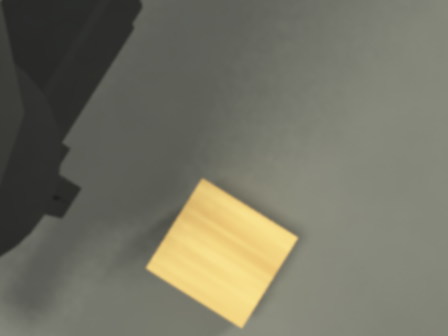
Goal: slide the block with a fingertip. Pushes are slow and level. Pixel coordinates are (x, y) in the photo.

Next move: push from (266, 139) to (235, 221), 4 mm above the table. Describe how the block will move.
It slides along with almost no turn.

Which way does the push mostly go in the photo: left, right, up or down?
down
